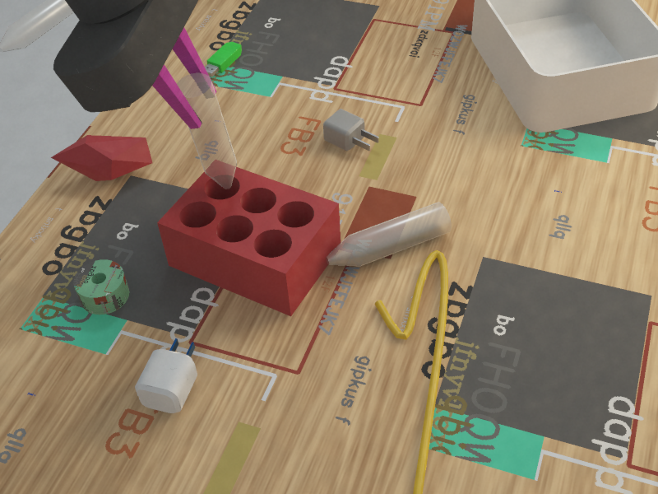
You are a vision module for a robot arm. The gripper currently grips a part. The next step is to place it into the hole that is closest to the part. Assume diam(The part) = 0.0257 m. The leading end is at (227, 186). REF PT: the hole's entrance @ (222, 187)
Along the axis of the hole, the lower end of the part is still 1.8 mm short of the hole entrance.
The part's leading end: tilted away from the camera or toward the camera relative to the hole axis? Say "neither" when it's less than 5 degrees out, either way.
neither
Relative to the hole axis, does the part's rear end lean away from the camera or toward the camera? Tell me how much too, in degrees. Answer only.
Toward, 2 degrees
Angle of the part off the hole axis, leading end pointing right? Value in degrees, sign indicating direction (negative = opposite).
6
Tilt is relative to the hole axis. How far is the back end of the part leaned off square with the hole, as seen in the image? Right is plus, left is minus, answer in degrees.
-6°
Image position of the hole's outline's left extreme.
(204, 190)
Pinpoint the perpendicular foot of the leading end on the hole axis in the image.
(221, 185)
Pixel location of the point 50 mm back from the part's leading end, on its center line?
(211, 139)
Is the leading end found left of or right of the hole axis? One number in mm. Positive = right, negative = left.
4
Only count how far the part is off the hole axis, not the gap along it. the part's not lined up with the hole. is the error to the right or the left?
to the right
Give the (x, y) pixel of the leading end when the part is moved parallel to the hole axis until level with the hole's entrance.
(227, 187)
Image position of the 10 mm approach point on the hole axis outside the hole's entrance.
(220, 177)
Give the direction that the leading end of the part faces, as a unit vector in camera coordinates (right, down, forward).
[0.14, 0.63, 0.76]
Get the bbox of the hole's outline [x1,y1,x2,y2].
[204, 174, 239, 199]
